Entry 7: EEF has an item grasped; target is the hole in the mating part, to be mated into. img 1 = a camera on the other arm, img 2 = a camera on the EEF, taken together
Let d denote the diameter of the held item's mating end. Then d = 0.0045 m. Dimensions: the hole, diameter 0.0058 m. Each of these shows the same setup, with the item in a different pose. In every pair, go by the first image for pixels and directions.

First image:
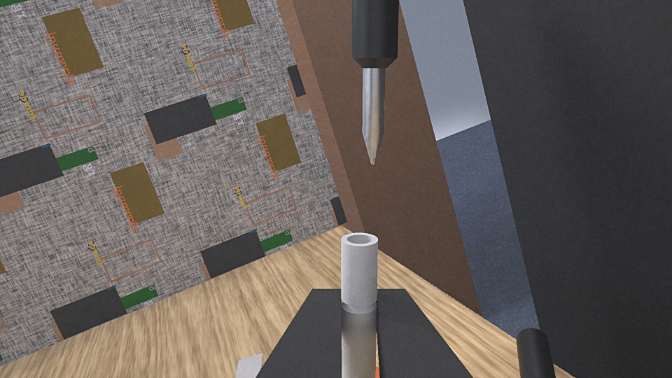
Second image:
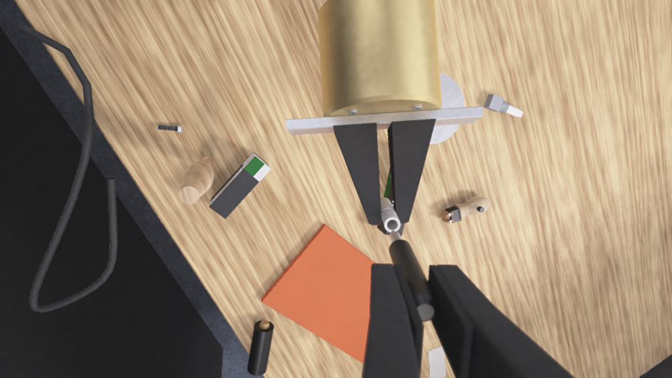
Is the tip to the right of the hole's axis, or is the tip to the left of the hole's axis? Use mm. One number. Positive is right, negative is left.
3
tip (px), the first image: (372, 164)
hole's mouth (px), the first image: (359, 239)
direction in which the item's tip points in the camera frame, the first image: [0.01, 0.96, 0.27]

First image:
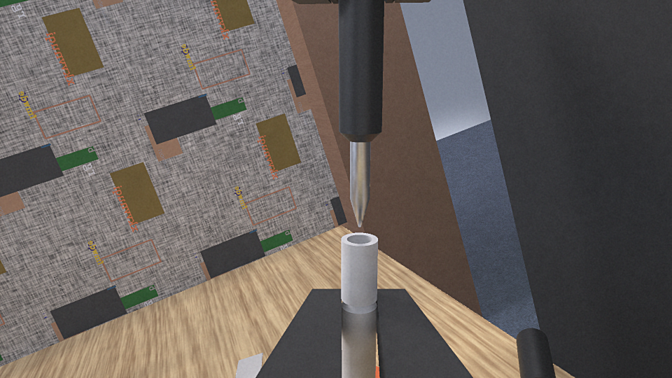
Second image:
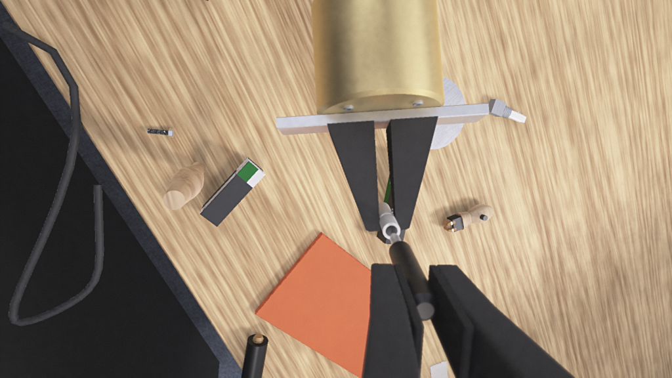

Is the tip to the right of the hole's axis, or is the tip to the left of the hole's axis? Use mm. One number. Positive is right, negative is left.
0
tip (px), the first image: (359, 226)
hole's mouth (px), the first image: (359, 239)
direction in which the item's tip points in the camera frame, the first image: [0.01, 0.96, 0.27]

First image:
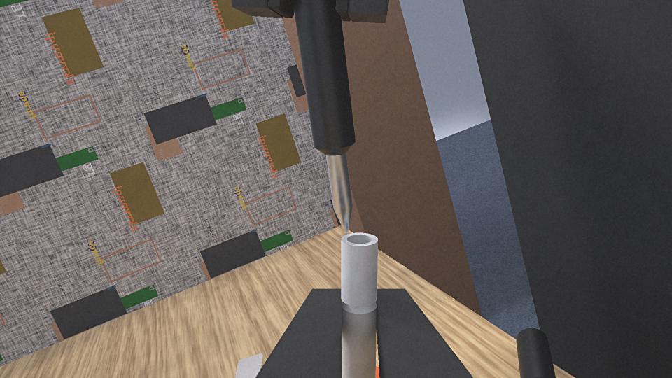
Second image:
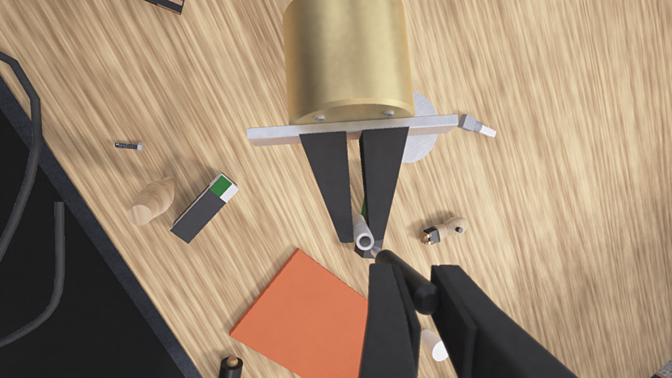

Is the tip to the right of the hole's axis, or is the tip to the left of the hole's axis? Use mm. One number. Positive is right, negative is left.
-3
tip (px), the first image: (346, 232)
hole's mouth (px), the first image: (359, 239)
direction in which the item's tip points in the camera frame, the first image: [0.13, 0.93, 0.34]
